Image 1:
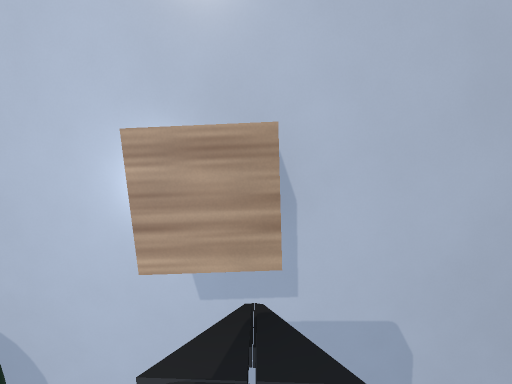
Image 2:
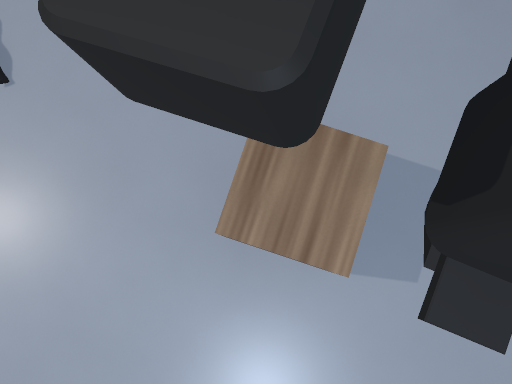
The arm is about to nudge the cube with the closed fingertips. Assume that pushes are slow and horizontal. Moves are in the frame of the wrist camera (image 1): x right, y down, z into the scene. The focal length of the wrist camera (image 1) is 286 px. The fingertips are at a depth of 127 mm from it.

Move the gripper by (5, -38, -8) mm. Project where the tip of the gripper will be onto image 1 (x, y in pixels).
(266, 228)

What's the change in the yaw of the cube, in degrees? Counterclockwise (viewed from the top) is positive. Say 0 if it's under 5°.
11
